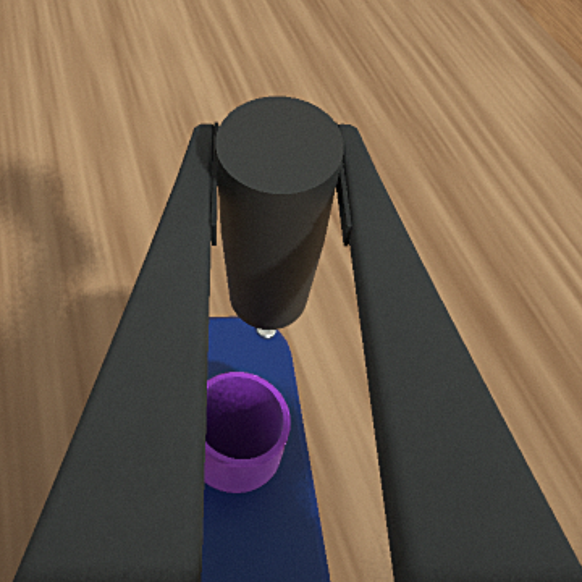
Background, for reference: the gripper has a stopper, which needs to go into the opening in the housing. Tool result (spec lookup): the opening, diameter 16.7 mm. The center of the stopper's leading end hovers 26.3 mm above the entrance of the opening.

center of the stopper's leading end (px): x=268, y=294
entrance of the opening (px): x=240, y=416
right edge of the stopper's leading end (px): x=306, y=302
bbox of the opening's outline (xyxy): [196, 377, 283, 459]
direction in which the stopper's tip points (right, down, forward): [0.00, 0.65, 0.76]
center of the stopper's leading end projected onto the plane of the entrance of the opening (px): x=249, y=374
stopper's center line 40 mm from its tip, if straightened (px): x=307, y=123
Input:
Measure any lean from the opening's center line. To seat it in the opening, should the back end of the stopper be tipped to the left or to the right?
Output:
right
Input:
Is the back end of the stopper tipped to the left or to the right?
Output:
left
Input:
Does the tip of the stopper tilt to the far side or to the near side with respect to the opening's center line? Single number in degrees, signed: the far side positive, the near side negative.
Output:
8
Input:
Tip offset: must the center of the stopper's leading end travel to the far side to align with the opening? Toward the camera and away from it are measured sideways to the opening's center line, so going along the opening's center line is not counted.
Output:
no
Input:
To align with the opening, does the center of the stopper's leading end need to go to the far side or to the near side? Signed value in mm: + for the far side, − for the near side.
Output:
-9.3
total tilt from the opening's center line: 10°
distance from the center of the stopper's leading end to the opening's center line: 9.3 mm
